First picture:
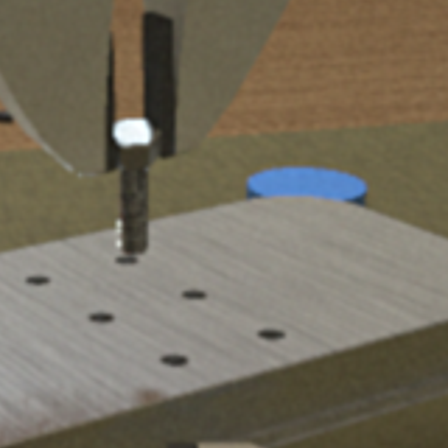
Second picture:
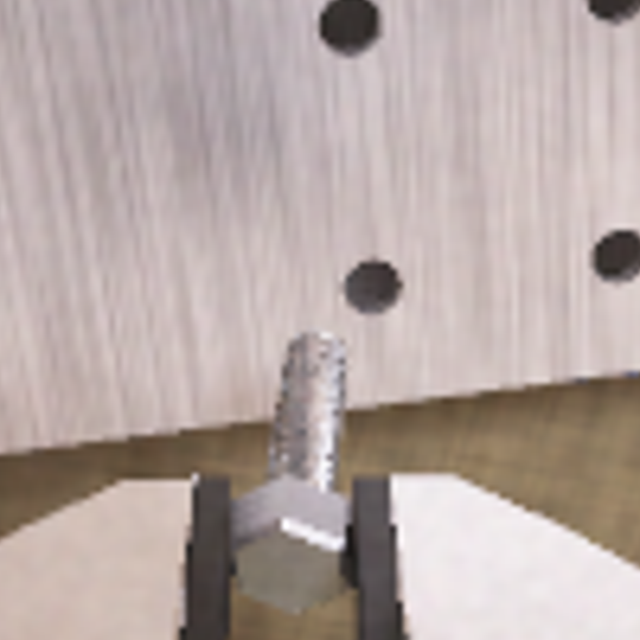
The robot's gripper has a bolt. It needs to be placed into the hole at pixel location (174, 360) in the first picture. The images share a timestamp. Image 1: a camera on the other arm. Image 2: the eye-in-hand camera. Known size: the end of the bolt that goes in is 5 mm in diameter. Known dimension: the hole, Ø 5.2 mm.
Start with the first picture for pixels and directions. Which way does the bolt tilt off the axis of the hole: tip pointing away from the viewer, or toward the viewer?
Away

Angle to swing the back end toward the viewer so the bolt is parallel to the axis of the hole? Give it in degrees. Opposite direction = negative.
-16.5

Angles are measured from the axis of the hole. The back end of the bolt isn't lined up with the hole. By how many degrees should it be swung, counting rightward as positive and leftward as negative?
+1.9°

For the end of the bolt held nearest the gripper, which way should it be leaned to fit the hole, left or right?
right
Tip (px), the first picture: (134, 248)
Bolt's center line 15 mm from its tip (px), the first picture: (133, 174)
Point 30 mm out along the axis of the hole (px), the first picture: (182, 198)
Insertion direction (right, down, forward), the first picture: [0.03, 0.89, 0.45]
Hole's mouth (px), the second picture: (372, 287)
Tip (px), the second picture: (317, 354)
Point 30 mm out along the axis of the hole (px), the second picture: (424, 449)
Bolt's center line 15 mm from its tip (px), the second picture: (299, 489)
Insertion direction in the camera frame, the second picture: [-0.10, -0.47, 0.88]
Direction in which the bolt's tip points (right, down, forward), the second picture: [0.08, -0.66, 0.75]
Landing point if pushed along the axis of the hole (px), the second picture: (293, 251)
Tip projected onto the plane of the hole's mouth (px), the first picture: (130, 359)
